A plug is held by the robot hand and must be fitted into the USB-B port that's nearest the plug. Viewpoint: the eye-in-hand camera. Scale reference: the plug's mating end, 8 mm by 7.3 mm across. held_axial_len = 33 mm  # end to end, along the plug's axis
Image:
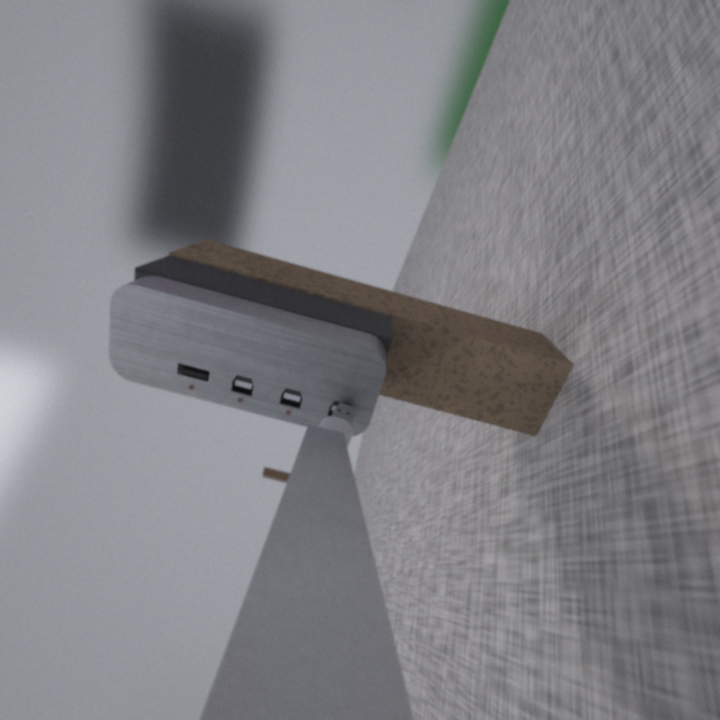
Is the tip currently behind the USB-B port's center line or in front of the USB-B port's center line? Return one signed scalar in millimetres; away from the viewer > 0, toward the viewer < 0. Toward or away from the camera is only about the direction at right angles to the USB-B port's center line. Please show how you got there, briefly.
Tip at (344,412), USB-B port at (339,410)
Gap along the axis ≈ 1.7 mm
Pushed straight in, it lands at (345,410)
Its miss has a component of 1.7 px toward the viewer
Scale that way ≈ 2.21 px/mm
Offset = 1.7 / 2.21 = 0.8 mm
Answer: -0.8

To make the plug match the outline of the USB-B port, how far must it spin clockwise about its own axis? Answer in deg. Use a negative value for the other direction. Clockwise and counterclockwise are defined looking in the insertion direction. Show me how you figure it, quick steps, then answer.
Across its tip, its midline runs from (335,408) to (354,415)
Matched to the USB-B port, that would run from (335,408) to (354,415)
So it's rolled about 0°
Answer: 0

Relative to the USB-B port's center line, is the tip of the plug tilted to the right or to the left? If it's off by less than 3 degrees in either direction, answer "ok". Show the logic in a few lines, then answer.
Tip at (344,412)
10 mm back along its center line: (338,425)
If it were straight, that would be at (342,426)
The difference has a component of 4.1 px to the left
At about 2.73 px/mm, that's 4.1 / 2.73 = 1.5 mm
Its rear end leans asin(1.5 / 10) = 9° that way, so its tip points to the right
Answer: Right
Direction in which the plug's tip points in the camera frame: [0.21, -0.38, 0.90]
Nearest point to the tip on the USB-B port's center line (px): (339,413)
